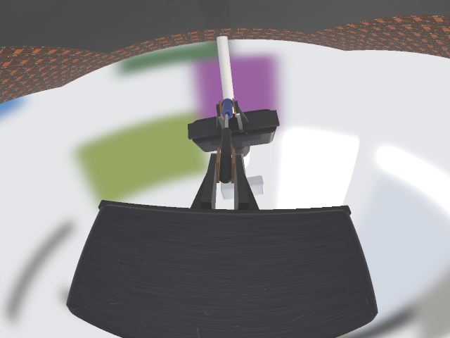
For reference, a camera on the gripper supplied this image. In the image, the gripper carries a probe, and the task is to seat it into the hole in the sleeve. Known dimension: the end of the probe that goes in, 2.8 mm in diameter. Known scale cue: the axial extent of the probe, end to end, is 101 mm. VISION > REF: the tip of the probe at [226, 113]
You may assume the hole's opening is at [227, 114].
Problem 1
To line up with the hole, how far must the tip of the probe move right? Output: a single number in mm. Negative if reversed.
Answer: 0.8
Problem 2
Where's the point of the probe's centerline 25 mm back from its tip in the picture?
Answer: [226, 123]
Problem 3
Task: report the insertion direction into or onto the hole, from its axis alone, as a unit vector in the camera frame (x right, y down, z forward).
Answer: [0.03, -0.65, 0.76]
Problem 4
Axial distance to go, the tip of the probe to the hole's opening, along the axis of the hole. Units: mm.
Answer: Can't tell exactly at this size: about 0 to 16 mm. A closer look would help.
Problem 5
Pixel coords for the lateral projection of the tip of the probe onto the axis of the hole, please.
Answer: [227, 115]
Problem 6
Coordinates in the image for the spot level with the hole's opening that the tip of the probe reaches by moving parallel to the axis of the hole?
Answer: [226, 112]
